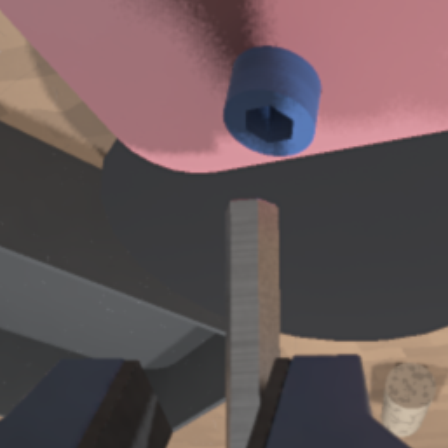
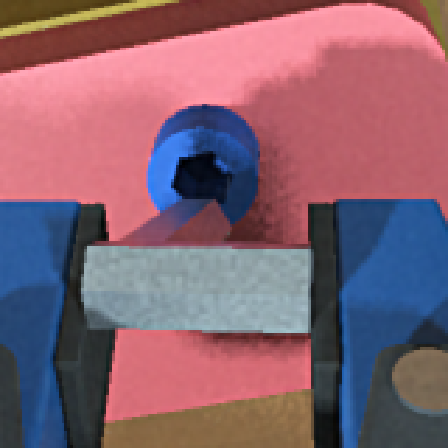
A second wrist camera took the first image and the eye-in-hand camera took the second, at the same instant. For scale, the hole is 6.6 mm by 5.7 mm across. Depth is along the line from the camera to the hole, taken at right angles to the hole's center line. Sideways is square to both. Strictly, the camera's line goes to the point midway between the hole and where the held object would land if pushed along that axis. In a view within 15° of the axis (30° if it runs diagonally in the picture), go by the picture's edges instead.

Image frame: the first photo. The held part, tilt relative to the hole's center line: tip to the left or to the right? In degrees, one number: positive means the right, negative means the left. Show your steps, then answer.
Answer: Tip at [251, 206]
20 mm back along its center line: [253, 374]
If it were straight, that would be at [224, 357]
The difference has a component of 32.3 px to the right
At about 9.66 px/mm, that's 32.3 / 9.66 = 3.3 mm
Its tail end leans asin(3.3 / 20) = 9° that way, so its tip points to the left
Final answer: -9
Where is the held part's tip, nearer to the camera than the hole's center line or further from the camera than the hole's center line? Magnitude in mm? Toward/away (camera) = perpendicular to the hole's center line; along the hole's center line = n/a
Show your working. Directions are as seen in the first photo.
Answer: The first photo: tip at [251, 206], hole at [269, 125]
The second photo: tip at [198, 228], hole at [202, 180]
Let g be the gap along the axis, d the offset away from the first photo's camera, and s the offset to the right in the first photo
s ≈ -0.3 mm
In the first photo it looks 9.5 mm out along the axis: 0.73 g + 0.69 d = 9.5
In the second photo it looks 4.3 mm out along the axis: 0.37 g - 0.91 d - 0.21 s = 4.3
Solving: g = 12.6 mm, d = 0.5 mm
Final answer: 0.5 mm further
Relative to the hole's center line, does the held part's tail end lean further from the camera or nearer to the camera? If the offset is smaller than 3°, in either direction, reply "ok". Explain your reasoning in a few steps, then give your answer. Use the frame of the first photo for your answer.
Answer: If it were straight, the held part would be seen about 53° from end-on
It's seen about 67° from end-on
Its tail end leans 67 - 53 = 14° further from the camera, so its tip points nearer to the camera
Final answer: further
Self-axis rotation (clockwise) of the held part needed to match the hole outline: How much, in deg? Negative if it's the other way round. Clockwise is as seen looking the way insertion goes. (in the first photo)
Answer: -11
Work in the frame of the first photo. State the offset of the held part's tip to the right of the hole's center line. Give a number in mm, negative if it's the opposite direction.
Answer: -0.3
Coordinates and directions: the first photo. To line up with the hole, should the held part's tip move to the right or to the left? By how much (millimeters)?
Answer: 0.3 mm right
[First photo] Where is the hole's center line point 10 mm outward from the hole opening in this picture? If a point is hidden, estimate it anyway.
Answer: [258, 187]
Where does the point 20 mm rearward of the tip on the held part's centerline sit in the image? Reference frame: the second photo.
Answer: [166, 257]
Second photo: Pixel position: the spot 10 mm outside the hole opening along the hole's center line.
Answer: [195, 220]
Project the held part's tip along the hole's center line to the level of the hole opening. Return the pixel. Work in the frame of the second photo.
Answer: [206, 177]
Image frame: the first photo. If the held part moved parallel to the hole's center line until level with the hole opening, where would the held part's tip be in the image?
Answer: [266, 127]
